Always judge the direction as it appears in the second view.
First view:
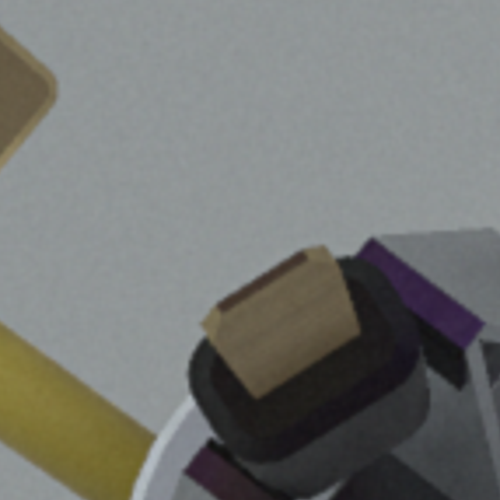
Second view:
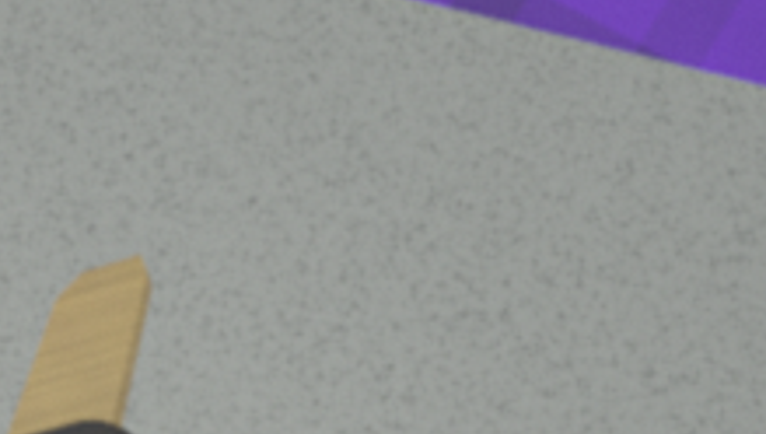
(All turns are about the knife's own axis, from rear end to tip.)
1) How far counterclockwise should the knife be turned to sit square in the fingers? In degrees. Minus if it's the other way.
-20
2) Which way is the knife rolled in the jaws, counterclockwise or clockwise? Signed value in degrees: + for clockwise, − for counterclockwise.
-20
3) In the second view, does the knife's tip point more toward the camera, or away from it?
away
